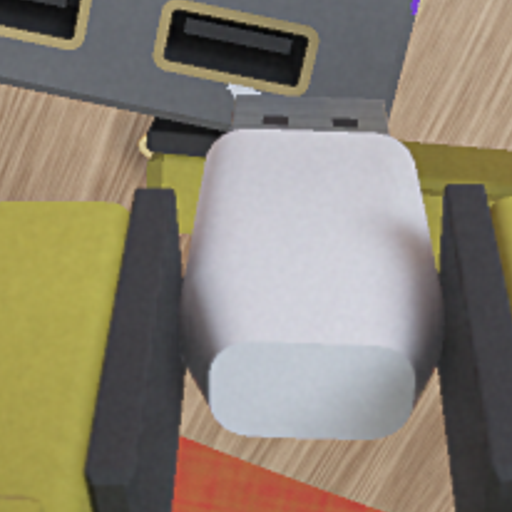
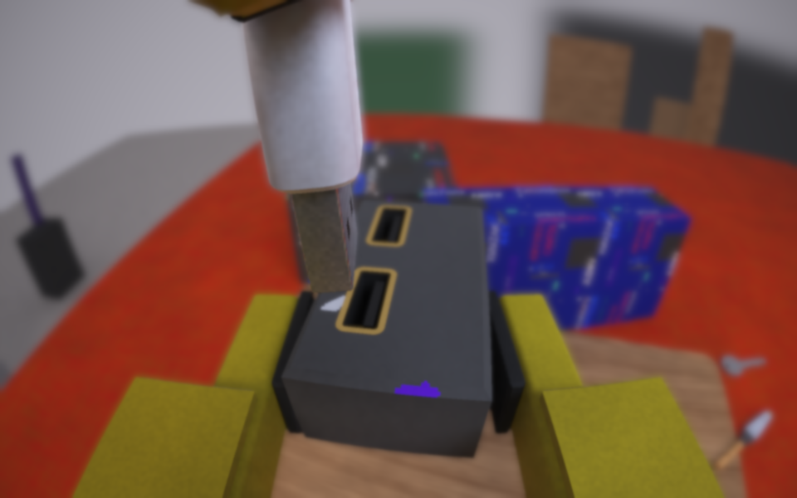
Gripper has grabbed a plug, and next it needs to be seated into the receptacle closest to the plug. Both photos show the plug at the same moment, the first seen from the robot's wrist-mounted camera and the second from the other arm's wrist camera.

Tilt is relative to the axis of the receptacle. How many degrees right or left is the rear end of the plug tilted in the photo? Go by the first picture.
2.5° left.
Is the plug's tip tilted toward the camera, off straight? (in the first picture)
Yes.
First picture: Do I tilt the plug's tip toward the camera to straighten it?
No.
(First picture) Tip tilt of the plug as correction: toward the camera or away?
As correction, the tip should be tilted 2.5° away from the camera.
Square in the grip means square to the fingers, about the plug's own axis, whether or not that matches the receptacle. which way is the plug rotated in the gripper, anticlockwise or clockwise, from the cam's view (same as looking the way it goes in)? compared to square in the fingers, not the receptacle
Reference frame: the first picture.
clockwise
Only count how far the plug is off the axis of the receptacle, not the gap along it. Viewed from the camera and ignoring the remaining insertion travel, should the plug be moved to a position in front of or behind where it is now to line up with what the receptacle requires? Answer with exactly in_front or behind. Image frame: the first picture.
in_front
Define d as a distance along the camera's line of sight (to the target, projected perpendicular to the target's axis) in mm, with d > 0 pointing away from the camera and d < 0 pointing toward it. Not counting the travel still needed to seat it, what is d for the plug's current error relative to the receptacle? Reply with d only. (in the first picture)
3.5
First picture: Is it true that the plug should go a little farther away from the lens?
No
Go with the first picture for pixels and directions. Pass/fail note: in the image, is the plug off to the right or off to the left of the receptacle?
Off to the right
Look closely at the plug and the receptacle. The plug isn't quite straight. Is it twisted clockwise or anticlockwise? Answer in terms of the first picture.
anticlockwise
